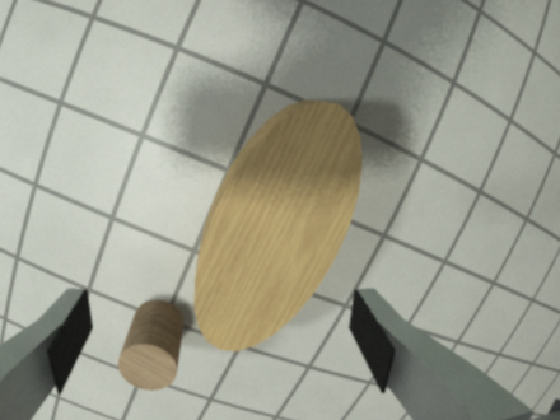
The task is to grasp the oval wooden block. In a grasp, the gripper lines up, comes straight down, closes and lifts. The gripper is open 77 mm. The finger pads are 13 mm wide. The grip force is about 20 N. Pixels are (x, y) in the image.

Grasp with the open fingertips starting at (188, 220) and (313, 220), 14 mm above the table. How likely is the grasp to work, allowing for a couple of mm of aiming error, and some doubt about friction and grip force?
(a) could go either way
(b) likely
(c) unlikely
c
